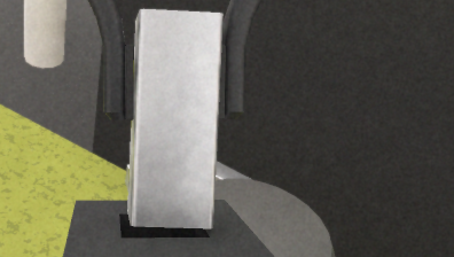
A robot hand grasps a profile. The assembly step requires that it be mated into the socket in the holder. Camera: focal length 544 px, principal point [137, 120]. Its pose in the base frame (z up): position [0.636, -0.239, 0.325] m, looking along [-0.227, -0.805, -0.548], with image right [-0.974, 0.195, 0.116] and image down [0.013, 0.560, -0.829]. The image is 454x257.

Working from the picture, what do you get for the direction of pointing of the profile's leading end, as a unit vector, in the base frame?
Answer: [0.05, 0.53, -0.85]

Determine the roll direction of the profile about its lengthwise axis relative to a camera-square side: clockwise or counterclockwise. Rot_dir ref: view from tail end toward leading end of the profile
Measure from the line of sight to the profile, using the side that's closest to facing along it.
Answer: counterclockwise

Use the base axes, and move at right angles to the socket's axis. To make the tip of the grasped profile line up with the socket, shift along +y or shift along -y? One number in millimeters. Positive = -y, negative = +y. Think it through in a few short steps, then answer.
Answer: Move right ≈ -1.6 mm, along [-0.96, 0.25, 0.13]
Move to the far side ≈ 0.7 mm, along [-0.28, -0.84, -0.46]
y: -1.6 × 0.25 + 0.7 × -0.84 = -1.0 mm
So: 1.0

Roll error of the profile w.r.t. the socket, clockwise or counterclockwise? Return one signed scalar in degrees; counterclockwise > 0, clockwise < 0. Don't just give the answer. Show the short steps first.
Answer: Across its leading end, its midline runs from [128, 217] to [206, 220]
Matched to the socket, that would run from [128, 217] to [206, 220]
So it's rolled about 0°
So: 0

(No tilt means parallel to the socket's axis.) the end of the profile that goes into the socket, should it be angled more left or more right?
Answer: right

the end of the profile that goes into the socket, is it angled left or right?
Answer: left

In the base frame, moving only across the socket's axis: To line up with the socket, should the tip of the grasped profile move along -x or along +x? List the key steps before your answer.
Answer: Move right ≈ -1.6 mm, along [-0.96, 0.25, 0.13]
Move to the far side ≈ 0.7 mm, along [-0.28, -0.84, -0.46]
x: -1.6 × -0.96 + 0.7 × -0.28 = 1.3 mm
So: +x

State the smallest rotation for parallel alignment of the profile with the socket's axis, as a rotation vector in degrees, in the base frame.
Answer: [-4, 2, 1]

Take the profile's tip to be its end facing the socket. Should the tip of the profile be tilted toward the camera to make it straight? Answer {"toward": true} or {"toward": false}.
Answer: {"toward": false}

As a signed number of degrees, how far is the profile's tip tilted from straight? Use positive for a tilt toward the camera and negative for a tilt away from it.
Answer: +4°

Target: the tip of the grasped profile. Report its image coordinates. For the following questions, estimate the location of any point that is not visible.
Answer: [167, 218]

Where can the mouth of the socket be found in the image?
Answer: [161, 224]

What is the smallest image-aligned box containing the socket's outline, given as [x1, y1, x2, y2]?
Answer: [119, 213, 210, 238]

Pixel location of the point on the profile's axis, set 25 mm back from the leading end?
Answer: [172, 120]

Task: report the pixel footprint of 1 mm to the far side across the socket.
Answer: 1.1

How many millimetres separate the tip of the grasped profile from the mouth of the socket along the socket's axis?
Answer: 1.8 mm

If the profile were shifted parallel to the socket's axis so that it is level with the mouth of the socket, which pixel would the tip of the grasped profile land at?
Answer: [167, 225]
